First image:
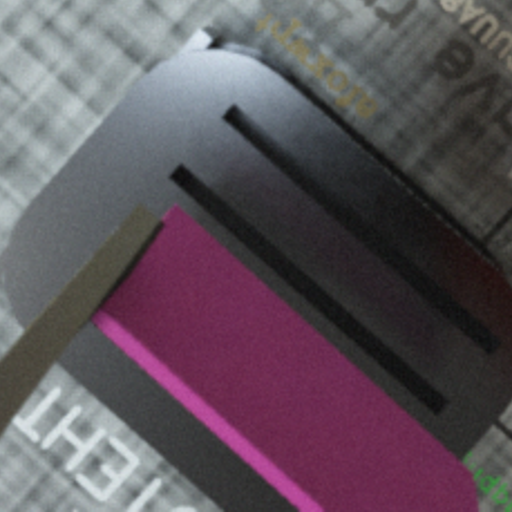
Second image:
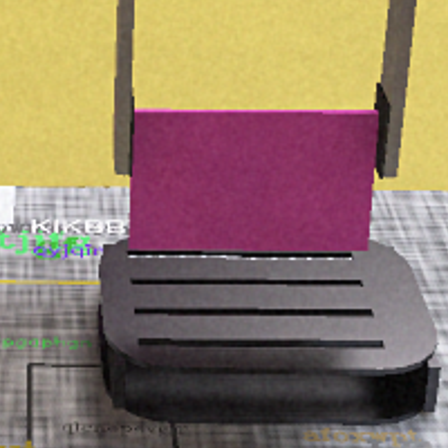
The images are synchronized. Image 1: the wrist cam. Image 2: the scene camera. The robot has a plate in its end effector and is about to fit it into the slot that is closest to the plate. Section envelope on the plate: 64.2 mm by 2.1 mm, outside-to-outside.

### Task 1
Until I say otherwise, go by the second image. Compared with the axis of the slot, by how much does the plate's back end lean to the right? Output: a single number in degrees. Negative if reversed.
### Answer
-1
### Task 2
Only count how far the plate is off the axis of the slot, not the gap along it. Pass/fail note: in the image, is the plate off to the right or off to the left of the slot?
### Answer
Off to the left
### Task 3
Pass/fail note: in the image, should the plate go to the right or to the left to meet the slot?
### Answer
To the right
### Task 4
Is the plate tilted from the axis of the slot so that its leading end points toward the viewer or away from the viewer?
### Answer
toward
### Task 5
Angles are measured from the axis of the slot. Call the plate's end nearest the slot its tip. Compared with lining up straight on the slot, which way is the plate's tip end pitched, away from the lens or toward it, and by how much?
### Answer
Toward the lens, 4°
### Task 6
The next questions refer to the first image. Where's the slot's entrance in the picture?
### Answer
(309, 289)
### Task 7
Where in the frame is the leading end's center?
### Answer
(320, 342)
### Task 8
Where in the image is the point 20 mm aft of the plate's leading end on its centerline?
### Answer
(311, 406)
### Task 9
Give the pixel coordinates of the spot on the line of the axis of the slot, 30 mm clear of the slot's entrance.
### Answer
(302, 356)
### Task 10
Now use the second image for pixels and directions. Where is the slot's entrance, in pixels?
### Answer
(253, 312)
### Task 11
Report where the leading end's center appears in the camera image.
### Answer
(247, 248)
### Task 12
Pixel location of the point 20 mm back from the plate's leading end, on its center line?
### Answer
(251, 182)
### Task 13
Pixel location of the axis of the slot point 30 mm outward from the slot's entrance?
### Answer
(260, 218)
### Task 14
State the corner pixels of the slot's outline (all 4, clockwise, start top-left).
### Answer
(133, 307), (371, 309), (374, 316), (134, 315)
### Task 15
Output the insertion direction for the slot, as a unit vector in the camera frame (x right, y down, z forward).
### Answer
[0.01, 0.91, 0.41]
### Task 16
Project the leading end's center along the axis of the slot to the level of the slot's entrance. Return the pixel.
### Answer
(243, 313)
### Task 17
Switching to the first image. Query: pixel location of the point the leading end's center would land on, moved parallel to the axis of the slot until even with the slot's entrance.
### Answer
(322, 298)
